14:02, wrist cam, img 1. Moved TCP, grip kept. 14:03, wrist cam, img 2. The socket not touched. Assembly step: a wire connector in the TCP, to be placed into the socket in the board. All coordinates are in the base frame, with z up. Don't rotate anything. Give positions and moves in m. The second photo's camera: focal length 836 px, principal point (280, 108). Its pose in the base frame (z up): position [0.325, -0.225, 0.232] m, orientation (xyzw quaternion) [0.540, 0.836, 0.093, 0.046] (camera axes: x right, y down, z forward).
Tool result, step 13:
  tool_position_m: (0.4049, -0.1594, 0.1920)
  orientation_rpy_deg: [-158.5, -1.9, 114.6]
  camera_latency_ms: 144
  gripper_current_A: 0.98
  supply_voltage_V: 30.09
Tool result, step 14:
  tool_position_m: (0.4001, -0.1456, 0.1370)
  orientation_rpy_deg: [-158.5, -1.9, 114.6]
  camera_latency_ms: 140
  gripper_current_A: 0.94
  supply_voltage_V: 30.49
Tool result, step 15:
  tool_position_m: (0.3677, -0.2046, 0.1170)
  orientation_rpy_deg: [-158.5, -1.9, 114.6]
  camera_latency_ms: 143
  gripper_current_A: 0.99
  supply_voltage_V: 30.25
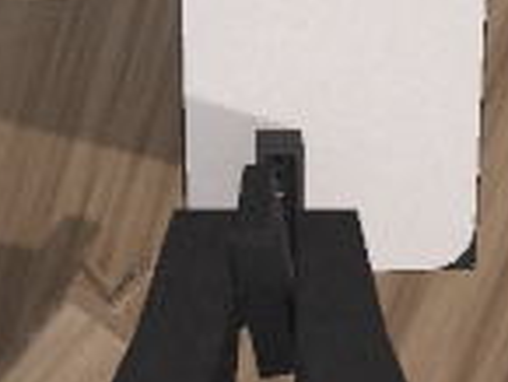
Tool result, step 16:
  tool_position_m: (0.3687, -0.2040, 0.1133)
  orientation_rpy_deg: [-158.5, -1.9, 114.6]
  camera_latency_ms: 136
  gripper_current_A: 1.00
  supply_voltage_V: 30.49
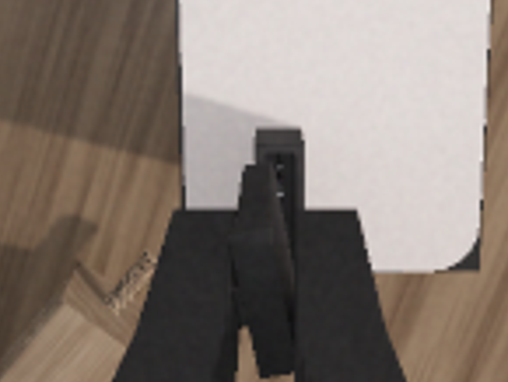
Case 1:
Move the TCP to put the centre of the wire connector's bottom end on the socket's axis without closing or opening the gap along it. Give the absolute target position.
(0.3689, -0.2017, 0.1133)
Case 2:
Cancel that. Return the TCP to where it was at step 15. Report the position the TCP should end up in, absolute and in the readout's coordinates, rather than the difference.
(0.3677, -0.2046, 0.1170)
